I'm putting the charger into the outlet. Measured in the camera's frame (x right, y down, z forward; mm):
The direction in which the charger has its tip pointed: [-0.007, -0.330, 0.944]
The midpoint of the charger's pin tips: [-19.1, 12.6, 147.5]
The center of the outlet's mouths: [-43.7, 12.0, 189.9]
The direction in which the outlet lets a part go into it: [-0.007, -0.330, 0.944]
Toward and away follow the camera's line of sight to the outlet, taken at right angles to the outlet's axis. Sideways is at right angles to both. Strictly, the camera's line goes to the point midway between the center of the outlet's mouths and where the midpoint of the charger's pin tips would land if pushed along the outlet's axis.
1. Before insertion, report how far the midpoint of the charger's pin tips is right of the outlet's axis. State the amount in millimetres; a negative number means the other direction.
16.7

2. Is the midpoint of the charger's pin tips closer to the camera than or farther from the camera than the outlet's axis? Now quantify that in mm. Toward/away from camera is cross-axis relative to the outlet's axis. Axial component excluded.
22.2 mm closer

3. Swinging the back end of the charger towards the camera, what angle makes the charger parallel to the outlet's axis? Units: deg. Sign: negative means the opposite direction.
0
